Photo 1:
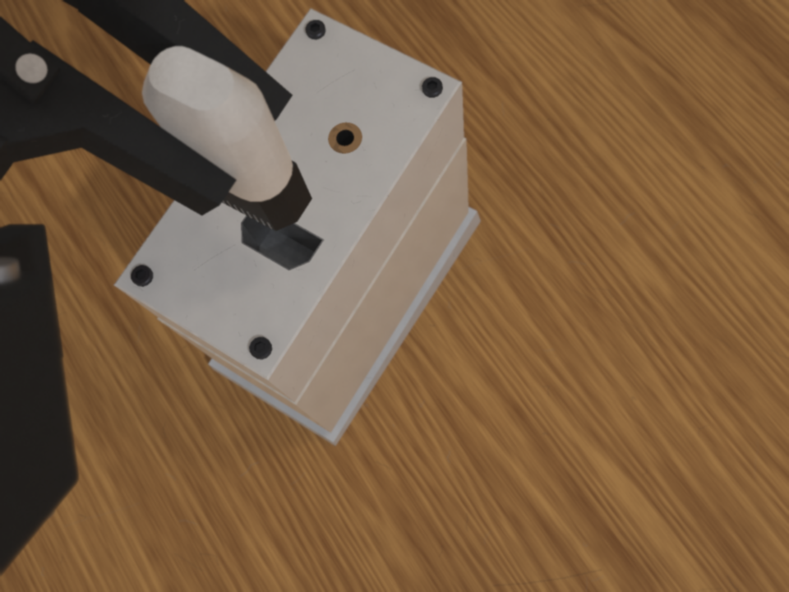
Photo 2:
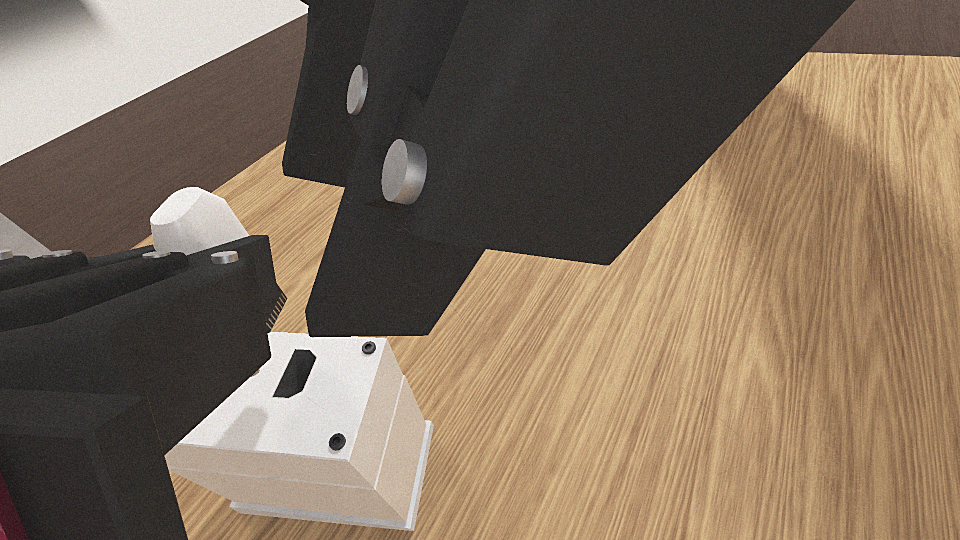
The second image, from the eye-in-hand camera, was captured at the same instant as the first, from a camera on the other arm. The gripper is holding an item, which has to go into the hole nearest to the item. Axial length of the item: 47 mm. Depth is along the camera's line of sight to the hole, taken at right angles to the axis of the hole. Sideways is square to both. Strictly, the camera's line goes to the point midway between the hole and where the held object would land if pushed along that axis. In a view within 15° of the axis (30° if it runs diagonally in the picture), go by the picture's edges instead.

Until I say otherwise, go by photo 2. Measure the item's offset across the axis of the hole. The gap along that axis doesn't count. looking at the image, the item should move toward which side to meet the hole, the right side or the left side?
the left side
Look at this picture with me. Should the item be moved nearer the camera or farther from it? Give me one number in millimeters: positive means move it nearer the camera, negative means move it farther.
+2.7 mm
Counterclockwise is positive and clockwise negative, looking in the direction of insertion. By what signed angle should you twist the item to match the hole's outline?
-2°
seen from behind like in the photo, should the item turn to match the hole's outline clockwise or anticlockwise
clockwise
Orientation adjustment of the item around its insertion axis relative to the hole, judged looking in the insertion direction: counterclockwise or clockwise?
clockwise
